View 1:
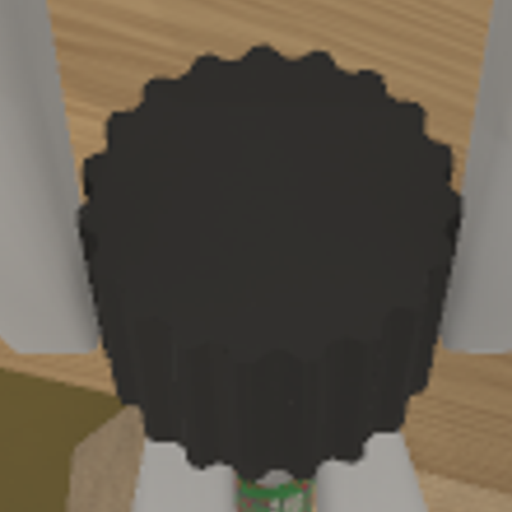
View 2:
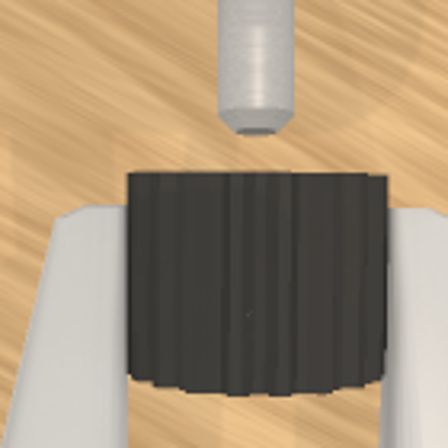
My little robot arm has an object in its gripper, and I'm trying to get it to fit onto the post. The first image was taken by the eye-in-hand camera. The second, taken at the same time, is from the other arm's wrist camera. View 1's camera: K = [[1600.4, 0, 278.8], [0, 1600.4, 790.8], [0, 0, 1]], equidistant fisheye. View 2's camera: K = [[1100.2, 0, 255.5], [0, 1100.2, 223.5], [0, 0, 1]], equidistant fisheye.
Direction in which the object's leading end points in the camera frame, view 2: [0.01, -1.00, -0.04]
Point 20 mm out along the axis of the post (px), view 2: (255, 313)
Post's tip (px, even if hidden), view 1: (270, 325)

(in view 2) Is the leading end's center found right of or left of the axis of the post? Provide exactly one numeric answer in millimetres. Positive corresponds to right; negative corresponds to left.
0.2
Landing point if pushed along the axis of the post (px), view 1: (270, 350)
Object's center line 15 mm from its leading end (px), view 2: (256, 311)
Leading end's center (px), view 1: (270, 331)
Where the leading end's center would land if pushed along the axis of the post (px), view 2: (258, 127)
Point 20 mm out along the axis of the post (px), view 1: (271, 240)
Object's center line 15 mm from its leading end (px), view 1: (269, 241)
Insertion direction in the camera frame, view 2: [0.00, -0.99, 0.12]

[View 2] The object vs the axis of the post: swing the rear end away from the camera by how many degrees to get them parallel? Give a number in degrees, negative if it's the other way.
-8.7
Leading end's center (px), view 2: (258, 173)
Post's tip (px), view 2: (255, 132)

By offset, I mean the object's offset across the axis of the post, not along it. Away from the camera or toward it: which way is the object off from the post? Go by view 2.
toward

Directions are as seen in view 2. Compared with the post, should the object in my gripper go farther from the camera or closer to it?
It should go farther from the camera.
